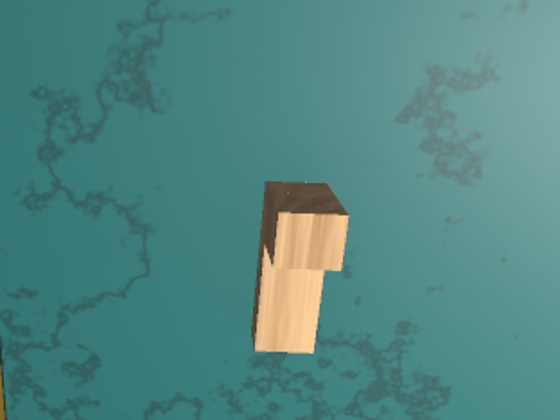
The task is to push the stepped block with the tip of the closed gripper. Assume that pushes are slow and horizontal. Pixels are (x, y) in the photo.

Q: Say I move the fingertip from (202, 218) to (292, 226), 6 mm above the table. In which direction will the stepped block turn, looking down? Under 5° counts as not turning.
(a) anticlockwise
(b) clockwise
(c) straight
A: b
